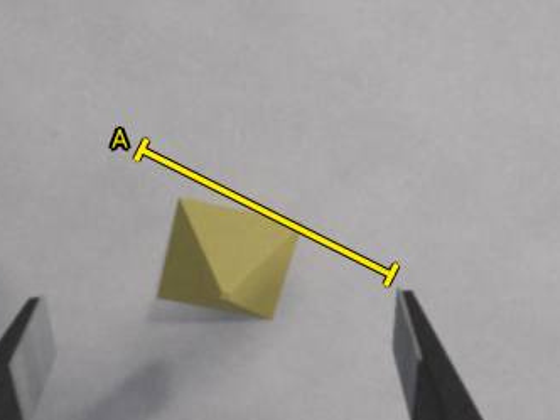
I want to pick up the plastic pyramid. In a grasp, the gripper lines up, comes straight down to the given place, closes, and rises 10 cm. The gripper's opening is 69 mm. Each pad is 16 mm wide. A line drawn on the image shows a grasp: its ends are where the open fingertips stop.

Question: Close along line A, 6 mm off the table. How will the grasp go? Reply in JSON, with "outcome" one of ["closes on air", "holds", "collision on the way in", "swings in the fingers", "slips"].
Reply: {"outcome": "closes on air"}
